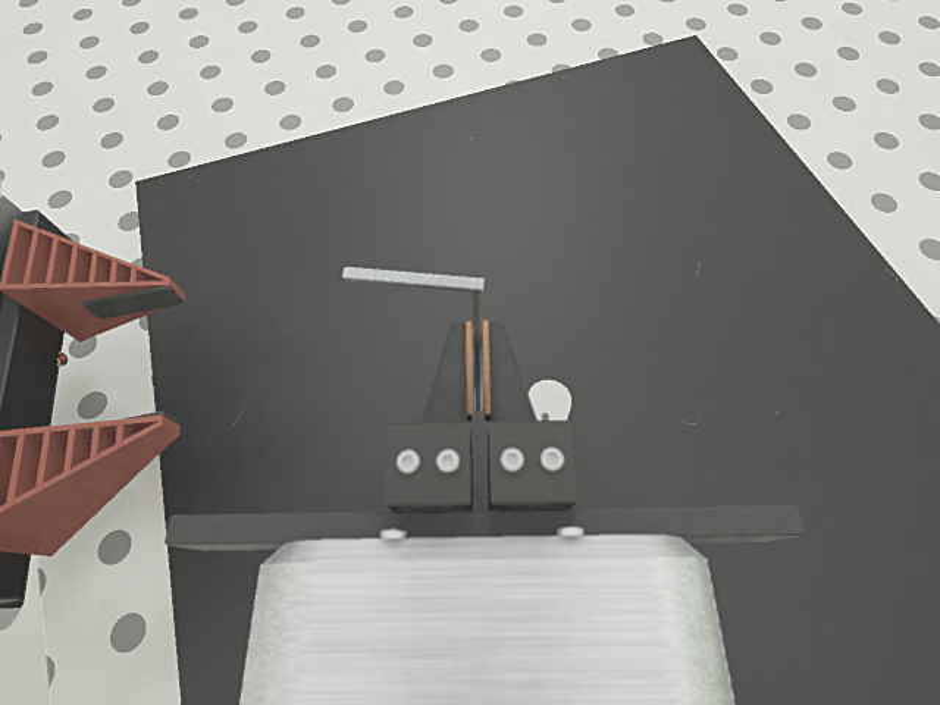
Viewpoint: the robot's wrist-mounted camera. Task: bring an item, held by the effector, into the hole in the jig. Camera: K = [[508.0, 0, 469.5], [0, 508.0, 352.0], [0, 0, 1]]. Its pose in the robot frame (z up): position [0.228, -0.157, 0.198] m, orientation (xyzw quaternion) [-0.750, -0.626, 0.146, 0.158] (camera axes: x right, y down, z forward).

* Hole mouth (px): (545, 416)
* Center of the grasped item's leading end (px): (478, 408)
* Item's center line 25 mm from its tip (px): (478, 382)
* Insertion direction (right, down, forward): [0.02, 0.42, 0.91]
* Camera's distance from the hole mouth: 19.9 cm
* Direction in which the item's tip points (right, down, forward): [0.02, 0.42, 0.91]
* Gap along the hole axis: 15 mm
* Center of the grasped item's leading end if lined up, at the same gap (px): (549, 404)
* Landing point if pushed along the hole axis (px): (479, 420)
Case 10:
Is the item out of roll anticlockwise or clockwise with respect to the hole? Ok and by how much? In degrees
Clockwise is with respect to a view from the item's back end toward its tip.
Unclear from this view: probably between 6.0° anticlockwise and 52.0° anticlockwise. I'd look again from closer, or from another side.
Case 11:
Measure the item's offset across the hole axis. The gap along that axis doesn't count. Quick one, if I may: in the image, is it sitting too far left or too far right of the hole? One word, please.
left
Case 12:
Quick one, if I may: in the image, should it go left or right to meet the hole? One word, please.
right
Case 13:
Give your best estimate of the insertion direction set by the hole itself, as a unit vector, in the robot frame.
[0.00, 0.00, -1.00]
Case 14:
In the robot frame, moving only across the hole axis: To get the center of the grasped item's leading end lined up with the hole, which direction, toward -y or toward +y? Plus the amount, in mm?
25 mm +y
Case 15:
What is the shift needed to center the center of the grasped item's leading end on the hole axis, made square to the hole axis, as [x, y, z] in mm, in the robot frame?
[3.4, 25.3, 0.0]
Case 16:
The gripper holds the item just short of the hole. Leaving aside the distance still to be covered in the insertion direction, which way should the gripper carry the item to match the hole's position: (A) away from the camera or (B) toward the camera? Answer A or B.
A
